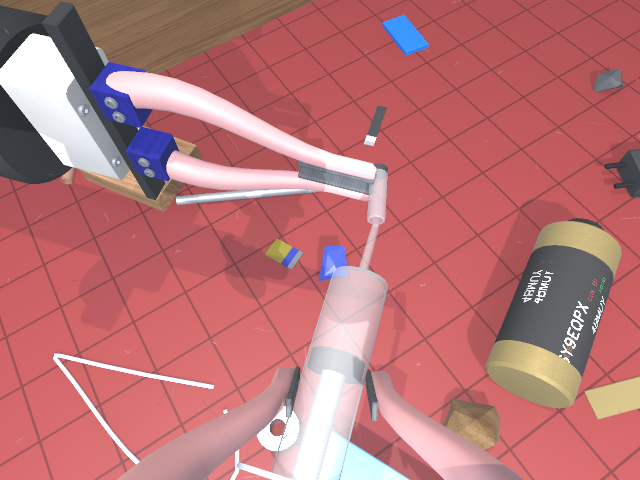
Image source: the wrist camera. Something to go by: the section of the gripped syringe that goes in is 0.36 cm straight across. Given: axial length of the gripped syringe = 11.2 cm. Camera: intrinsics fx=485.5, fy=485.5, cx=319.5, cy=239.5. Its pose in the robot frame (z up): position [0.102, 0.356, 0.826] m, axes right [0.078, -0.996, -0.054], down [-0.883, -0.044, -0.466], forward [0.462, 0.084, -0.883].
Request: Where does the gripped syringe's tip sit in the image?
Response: (375, 225)
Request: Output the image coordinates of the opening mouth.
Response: (376, 220)
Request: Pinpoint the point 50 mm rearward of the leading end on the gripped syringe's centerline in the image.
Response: (342, 344)
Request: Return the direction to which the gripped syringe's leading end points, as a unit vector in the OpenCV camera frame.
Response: [0.29, -0.84, 0.45]
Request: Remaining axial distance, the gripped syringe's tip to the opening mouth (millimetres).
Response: 0.4 mm
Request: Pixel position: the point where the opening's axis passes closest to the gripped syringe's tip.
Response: (375, 221)
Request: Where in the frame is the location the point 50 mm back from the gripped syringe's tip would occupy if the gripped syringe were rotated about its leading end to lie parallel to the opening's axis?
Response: (368, 350)
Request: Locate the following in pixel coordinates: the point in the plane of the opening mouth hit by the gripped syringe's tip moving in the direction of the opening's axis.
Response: (375, 224)
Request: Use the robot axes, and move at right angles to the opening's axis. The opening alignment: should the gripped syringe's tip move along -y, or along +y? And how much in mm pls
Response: 0.0 mm
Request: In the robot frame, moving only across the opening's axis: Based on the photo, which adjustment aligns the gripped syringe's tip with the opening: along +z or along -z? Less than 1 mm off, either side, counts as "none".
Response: +z
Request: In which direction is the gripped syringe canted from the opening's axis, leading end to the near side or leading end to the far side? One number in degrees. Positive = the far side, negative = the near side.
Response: 1
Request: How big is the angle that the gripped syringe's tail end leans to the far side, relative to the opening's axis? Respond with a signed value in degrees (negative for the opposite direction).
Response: -1
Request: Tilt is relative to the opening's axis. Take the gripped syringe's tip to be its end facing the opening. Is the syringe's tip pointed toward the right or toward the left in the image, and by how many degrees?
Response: Toward the right, 10°
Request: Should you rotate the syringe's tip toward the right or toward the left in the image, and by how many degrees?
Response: Toward the left, 10°
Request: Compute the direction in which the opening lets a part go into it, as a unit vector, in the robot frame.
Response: [1.00, -0.03, -0.01]
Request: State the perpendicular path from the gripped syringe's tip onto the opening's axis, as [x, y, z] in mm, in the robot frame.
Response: [0.0, 0.0, 3.0]
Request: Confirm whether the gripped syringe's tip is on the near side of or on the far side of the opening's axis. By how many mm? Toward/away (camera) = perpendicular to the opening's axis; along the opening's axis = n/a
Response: Far side, 3.0 mm
